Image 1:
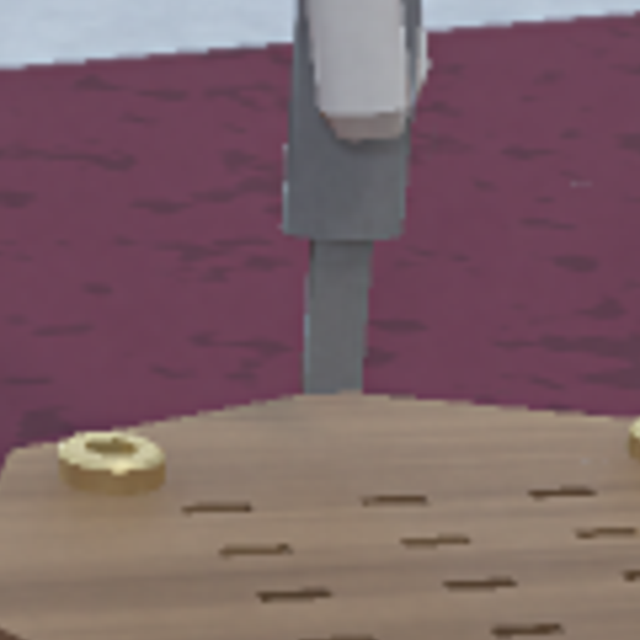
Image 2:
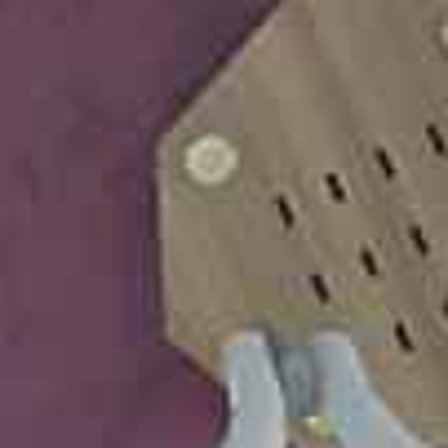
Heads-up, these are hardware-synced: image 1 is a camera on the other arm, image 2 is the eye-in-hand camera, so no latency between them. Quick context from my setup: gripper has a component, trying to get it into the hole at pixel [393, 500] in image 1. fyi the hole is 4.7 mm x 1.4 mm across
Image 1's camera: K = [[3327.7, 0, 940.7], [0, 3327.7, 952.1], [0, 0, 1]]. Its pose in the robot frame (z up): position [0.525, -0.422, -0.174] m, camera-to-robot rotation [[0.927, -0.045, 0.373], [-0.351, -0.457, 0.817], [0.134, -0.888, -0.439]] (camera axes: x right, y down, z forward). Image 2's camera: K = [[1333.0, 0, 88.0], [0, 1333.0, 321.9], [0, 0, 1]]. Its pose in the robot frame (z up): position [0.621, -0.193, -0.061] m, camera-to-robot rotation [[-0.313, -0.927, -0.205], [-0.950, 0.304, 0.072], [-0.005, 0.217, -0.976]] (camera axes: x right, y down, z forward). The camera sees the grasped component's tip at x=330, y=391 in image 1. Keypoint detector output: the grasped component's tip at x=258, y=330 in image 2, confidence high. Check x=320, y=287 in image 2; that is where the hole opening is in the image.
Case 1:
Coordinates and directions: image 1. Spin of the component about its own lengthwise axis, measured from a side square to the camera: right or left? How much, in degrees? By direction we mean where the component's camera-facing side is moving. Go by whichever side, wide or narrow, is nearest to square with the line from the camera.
Hard to tell from this view: probably between 10.0 degrees left and 31.0 degrees right. A closer look or another angle would help.
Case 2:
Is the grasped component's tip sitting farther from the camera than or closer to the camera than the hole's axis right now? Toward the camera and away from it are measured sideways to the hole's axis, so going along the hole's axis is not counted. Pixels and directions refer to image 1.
Farther
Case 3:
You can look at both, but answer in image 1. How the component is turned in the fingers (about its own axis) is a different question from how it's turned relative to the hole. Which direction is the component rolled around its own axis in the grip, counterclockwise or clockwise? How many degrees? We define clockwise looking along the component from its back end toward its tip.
Can't tell exactly from this view: somewhere between 2.0 degrees counterclockwise and 39.0 degrees counterclockwise. I'd look again from closer, or from another side.
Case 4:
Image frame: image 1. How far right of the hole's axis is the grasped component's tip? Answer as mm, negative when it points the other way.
-4.7
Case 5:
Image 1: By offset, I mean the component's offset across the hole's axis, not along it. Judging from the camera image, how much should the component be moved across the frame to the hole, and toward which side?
4.7 mm toward the right
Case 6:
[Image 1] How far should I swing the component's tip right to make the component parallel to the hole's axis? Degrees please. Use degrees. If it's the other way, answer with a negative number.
+1.0
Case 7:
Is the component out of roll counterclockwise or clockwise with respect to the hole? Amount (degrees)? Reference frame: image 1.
Can't tell exactly from this view: probably between 22.0 degrees clockwise and 15.0 degrees counterclockwise. I'd look again from closer, or from another side.
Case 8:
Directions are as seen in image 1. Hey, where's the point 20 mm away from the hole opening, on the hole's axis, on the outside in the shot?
x=412, y=207
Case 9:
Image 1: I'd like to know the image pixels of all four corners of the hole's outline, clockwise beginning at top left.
x=357, y=498, x=422, y=495, x=430, y=502, x=364, y=505
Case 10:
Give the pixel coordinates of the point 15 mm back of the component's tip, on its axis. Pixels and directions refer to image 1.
x=346, y=179
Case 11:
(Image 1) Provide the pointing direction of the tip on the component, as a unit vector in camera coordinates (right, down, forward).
[-0.16, 0.87, 0.48]
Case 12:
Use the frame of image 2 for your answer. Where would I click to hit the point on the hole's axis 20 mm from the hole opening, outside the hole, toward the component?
x=345, y=316
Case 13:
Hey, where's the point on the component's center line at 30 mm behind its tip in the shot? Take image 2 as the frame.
x=298, y=381
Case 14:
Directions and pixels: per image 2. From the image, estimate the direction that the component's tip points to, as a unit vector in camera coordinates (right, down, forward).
[-0.04, -0.20, 0.98]
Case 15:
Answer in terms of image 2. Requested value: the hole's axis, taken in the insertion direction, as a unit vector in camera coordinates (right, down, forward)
[0.00, -0.22, 0.98]
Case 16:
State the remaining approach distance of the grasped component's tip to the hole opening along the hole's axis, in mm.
4.1 mm
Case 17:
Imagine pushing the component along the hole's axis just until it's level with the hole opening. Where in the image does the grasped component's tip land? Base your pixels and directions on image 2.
x=254, y=324
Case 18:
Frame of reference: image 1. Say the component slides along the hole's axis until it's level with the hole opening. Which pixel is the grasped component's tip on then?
x=327, y=447
